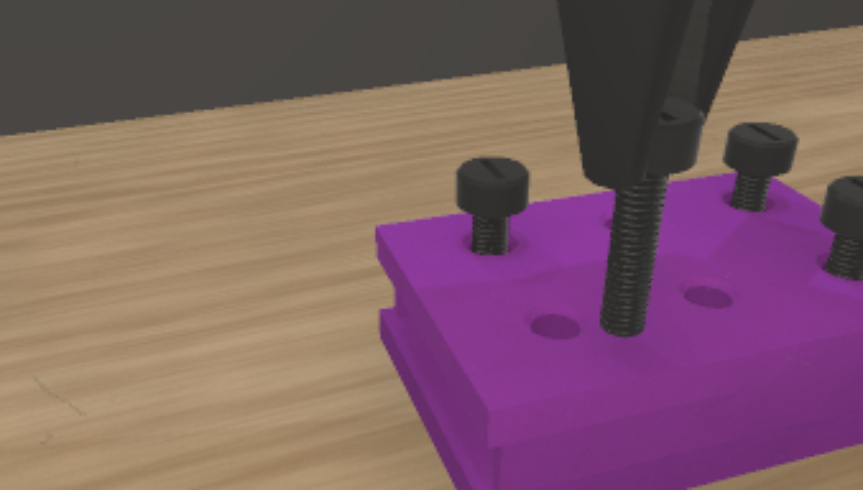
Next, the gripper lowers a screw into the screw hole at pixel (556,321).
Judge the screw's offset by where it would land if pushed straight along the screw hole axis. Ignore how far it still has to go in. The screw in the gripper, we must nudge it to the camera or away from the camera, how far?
Away from the camera, 4.9 mm.
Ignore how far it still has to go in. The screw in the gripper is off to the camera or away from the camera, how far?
To the camera, 4.9 mm.
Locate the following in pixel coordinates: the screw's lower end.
(621, 325)
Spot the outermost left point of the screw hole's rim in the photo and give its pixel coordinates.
(531, 318)
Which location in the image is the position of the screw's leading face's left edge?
(599, 323)
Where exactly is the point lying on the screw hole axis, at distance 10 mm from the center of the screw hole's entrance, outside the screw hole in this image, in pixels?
(560, 274)
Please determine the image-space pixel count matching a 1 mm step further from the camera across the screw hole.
2.9
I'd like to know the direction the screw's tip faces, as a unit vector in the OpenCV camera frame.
[0.01, 0.83, 0.55]
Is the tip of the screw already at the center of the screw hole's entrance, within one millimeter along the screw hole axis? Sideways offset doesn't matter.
no
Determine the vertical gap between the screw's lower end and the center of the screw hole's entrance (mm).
3.8
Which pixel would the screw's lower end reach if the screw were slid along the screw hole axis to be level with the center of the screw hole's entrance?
(619, 343)
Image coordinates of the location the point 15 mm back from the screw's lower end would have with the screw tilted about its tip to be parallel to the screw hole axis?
(632, 250)
